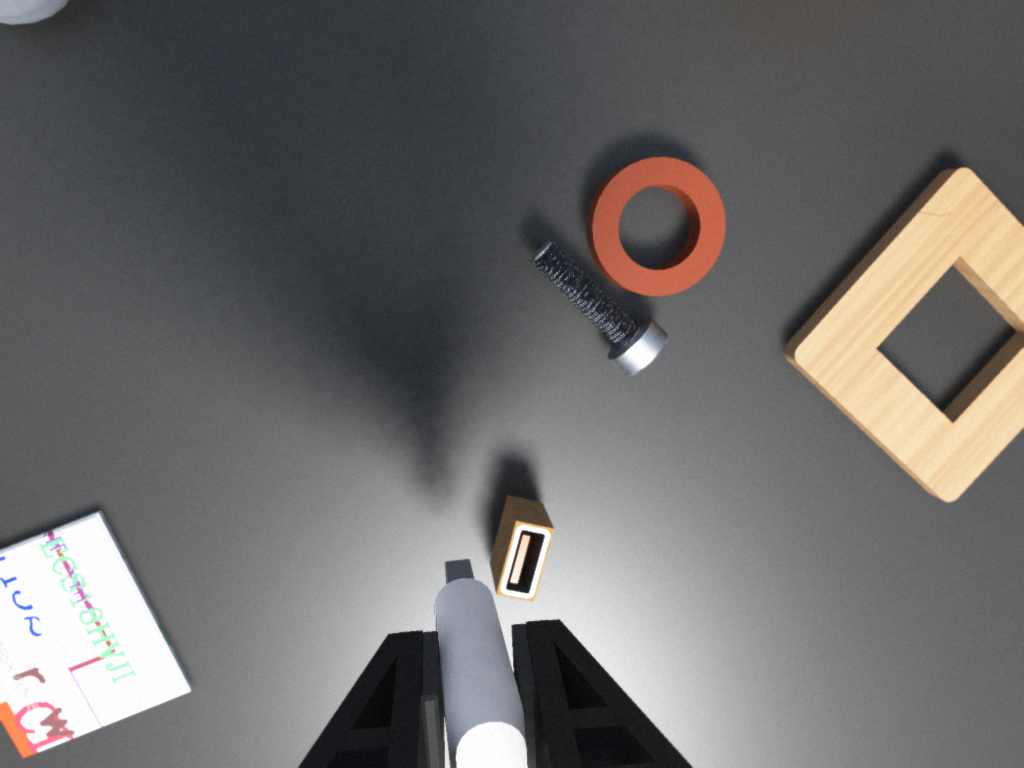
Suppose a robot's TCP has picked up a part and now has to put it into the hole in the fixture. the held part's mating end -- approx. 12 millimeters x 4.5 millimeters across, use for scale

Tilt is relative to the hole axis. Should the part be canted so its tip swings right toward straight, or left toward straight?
Right
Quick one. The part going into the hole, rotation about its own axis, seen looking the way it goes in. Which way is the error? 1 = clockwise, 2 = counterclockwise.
2
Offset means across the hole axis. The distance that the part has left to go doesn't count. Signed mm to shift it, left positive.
-12.8 mm
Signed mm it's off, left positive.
12.8 mm
